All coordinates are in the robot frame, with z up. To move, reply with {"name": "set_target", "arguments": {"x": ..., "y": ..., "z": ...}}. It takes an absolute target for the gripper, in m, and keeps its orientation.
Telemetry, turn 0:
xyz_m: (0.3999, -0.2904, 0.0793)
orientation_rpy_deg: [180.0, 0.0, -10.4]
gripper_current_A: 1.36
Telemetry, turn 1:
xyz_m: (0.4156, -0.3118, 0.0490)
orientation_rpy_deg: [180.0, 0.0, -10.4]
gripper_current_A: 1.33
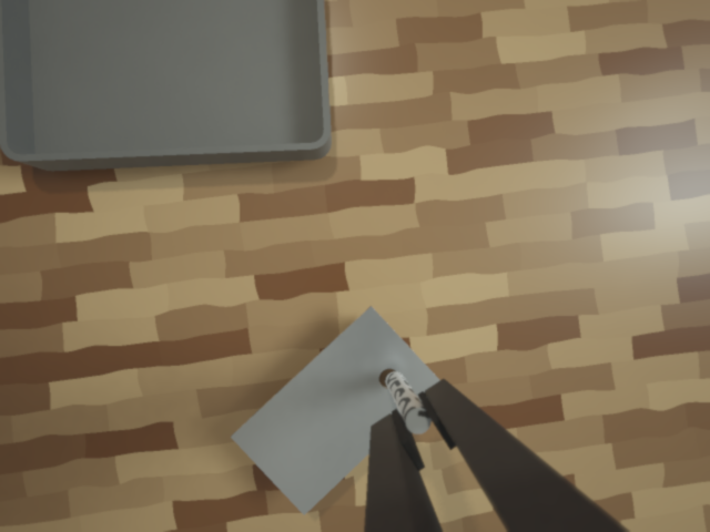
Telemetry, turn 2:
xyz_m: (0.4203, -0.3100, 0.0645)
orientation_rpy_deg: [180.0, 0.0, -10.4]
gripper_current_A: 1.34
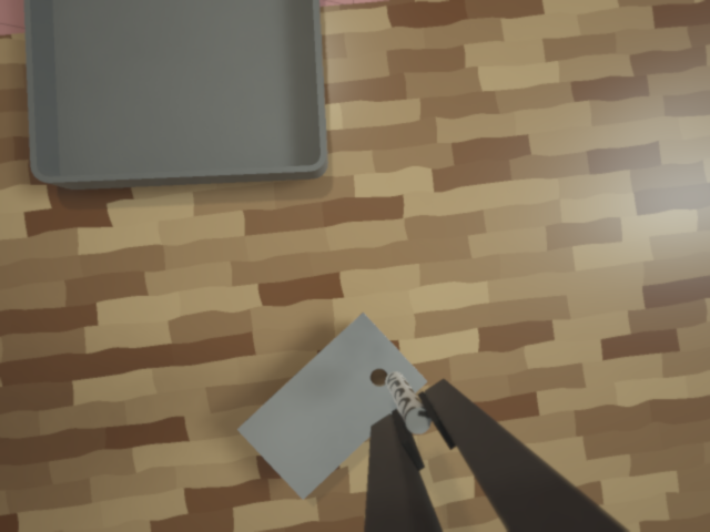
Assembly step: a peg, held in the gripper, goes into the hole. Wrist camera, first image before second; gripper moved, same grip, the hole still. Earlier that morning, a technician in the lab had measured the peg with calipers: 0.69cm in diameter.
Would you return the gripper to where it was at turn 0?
{"name": "set_target", "arguments": {"x": 0.3999, "y": -0.2904, "z": 0.0793}}

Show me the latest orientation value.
[180.0, 0.0, -10.4]
